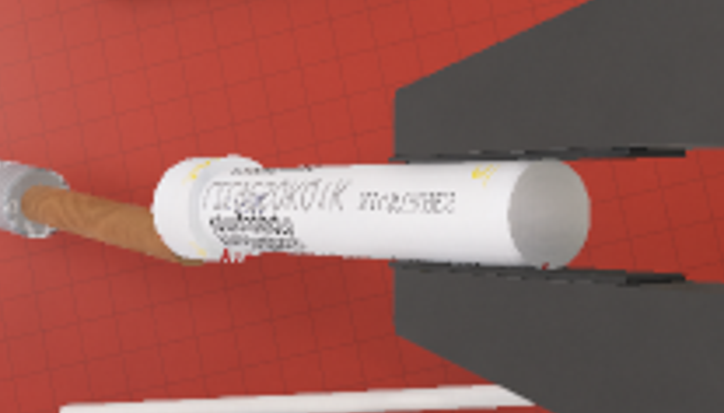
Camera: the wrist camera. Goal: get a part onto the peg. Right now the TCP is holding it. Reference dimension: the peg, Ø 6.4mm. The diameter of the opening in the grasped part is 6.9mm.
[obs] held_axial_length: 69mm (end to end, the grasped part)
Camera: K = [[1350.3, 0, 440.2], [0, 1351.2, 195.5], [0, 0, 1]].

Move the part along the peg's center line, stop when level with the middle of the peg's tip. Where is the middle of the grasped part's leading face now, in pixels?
(196, 208)
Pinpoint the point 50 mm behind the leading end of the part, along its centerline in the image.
(426, 212)
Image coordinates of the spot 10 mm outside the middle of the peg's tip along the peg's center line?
(229, 251)
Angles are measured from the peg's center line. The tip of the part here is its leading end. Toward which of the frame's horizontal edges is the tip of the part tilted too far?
Toward the bottom edge
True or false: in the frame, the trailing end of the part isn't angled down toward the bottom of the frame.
True
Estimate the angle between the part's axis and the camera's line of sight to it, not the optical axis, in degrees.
27°
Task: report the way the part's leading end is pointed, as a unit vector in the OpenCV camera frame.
[-0.61, 0.00, 0.79]
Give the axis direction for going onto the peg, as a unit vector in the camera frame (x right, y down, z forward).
[-0.60, -0.09, 0.80]
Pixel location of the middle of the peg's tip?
(193, 242)
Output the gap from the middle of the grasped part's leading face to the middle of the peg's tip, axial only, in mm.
0.7 mm
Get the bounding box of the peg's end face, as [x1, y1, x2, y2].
[171, 218, 215, 266]
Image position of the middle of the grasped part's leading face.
(198, 208)
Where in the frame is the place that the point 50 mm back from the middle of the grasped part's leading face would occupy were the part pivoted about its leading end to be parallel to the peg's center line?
(422, 255)
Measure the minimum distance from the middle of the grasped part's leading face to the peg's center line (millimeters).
4.6 mm
